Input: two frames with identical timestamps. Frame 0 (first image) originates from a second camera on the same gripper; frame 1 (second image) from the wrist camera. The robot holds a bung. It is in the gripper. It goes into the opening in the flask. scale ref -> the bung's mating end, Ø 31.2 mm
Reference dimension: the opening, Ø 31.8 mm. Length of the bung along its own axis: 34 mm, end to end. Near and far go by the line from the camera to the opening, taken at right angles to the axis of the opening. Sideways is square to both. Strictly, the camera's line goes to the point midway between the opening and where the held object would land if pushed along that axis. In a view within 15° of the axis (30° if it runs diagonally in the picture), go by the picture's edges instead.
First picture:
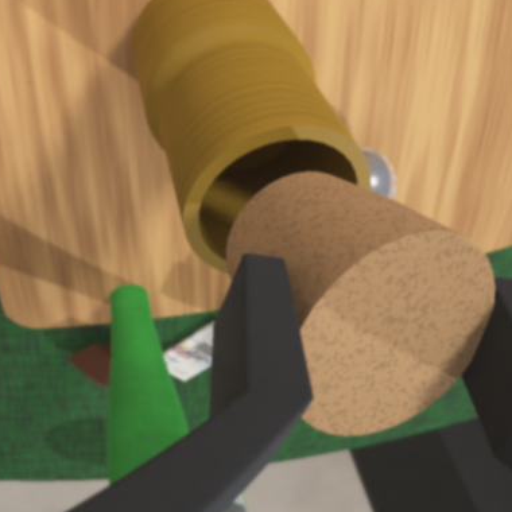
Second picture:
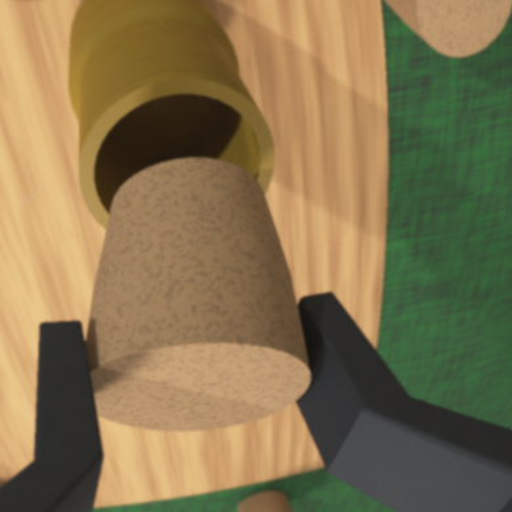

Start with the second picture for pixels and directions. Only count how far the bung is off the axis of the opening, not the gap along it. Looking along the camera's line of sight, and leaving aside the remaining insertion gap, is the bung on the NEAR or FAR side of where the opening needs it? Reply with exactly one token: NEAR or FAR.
FAR

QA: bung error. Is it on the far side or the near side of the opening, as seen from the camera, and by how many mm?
Far side, 1 mm

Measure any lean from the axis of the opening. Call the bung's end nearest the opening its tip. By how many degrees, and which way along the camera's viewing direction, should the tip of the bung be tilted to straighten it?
16° away from the camera

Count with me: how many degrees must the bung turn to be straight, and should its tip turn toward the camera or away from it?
16 degrees, away from the camera.

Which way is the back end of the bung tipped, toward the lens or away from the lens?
Away from the lens

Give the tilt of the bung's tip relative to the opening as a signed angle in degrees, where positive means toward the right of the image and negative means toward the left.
+8°

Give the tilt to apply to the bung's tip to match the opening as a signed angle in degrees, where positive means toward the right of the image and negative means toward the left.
-8°
